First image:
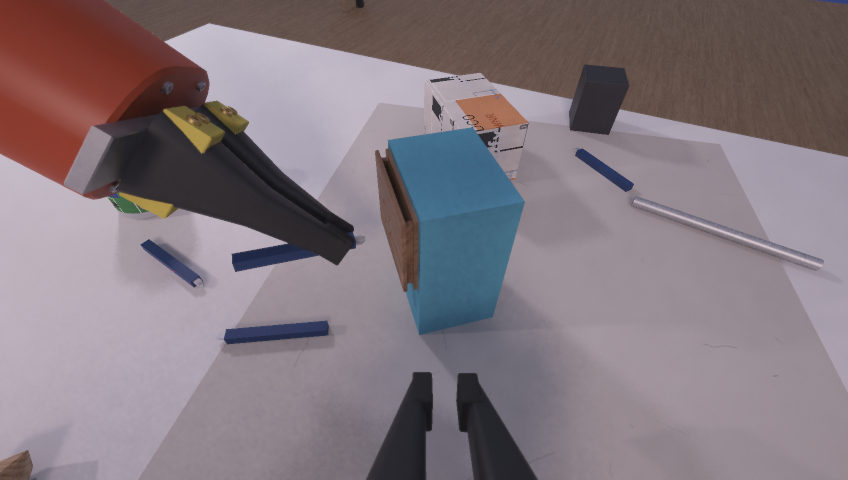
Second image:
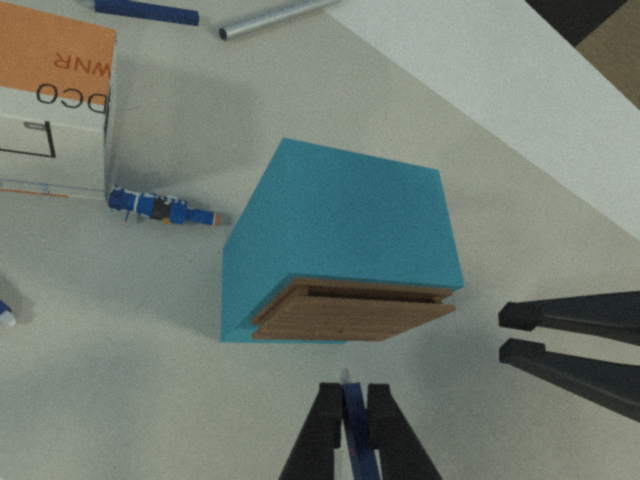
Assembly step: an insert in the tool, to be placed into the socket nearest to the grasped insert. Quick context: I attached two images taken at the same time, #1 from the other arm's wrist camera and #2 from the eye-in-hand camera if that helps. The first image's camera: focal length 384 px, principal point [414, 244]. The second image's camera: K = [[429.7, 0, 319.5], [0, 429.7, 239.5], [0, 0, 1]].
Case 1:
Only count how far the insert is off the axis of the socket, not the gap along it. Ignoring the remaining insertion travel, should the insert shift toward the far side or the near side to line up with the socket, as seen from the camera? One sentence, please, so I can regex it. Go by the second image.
It should shift toward the far side.
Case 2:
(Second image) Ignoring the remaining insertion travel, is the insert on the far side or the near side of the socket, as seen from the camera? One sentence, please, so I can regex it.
It is on the near side.
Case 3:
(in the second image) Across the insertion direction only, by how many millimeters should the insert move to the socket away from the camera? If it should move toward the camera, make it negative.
+1 mm
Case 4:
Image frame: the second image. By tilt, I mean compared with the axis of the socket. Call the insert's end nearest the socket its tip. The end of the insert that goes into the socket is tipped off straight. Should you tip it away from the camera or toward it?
toward
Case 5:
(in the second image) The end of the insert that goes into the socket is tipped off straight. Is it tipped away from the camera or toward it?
away
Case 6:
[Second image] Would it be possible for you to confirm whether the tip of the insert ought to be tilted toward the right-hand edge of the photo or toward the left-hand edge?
It ought to be tilted toward the right-hand edge.
